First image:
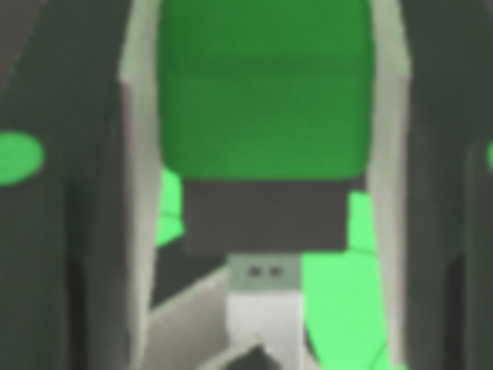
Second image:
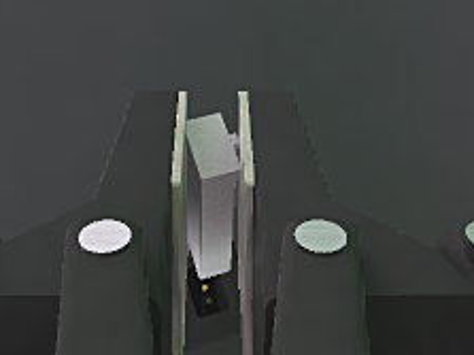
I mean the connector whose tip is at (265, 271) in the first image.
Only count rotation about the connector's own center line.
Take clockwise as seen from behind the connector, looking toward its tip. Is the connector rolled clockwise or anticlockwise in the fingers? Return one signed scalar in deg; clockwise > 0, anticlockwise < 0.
-17

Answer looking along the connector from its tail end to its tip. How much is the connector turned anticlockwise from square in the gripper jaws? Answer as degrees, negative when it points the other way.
17

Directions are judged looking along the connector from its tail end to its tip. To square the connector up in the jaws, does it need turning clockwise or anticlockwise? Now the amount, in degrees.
clockwise, 17 degrees

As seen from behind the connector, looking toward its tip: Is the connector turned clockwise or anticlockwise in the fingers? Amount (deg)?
anticlockwise, 17 degrees
